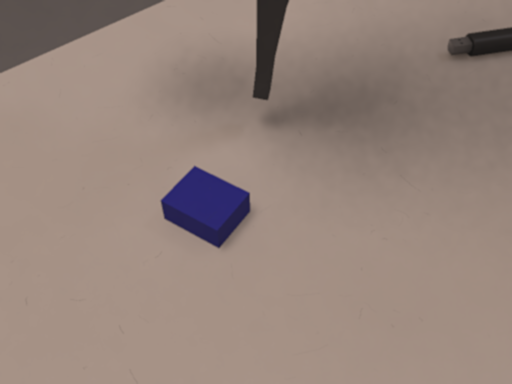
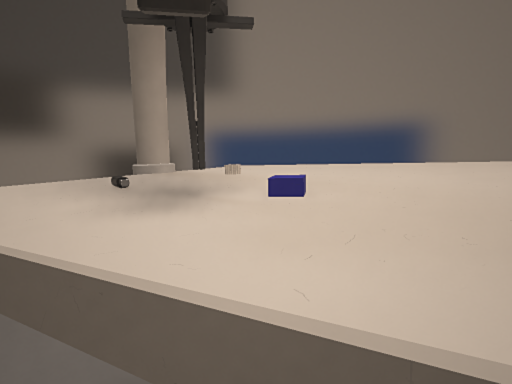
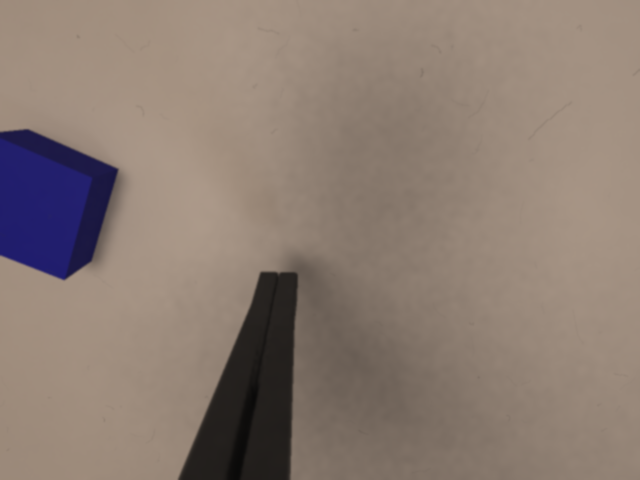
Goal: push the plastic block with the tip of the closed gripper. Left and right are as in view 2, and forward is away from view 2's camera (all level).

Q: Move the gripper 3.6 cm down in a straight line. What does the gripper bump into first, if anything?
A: The table
